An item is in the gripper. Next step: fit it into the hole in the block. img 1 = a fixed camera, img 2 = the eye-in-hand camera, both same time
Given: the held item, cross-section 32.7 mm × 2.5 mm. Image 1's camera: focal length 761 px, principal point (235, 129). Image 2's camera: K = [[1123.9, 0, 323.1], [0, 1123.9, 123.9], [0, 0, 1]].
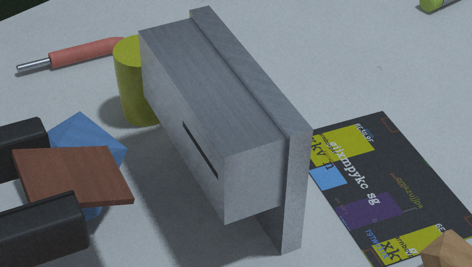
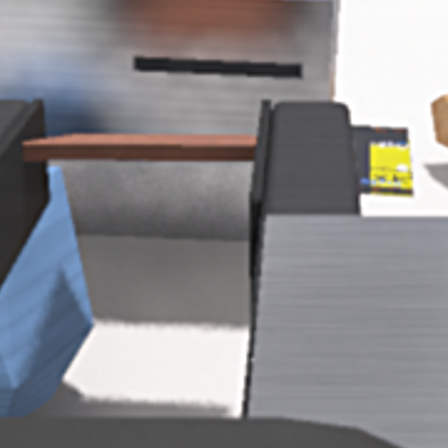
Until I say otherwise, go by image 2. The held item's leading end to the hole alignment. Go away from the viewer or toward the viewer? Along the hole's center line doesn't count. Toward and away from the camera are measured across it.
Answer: Toward
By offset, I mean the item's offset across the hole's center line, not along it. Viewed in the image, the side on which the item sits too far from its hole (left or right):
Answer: Left
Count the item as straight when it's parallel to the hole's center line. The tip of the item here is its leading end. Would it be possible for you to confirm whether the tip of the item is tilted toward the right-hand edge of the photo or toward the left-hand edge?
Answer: It is tilted toward the right-hand edge.
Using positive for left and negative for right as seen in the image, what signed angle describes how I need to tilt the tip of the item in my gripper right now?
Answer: 6°
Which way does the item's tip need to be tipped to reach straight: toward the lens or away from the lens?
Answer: Toward the lens, by 16°.
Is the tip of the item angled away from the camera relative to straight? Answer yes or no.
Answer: yes
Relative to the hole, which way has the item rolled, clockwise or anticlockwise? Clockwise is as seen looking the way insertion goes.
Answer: Anticlockwise
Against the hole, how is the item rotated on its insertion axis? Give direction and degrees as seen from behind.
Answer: Anticlockwise 2°
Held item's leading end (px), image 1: (120, 173)
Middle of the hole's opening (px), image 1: (199, 149)
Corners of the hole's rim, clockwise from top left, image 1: (182, 120), (218, 174), (218, 180), (182, 126)
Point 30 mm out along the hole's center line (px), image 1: (124, 172)
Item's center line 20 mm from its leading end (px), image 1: (68, 176)
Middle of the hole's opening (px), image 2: (218, 67)
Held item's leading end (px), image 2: (174, 141)
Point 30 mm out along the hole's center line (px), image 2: (204, 115)
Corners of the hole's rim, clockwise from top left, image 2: (133, 56), (302, 64), (301, 79), (133, 71)
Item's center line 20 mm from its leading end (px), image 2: (157, 146)
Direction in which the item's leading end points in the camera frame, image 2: [0.00, -0.02, 1.00]
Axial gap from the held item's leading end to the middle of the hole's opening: 30.4 mm
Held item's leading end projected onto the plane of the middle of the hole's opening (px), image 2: (191, 89)
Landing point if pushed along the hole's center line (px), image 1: (194, 150)
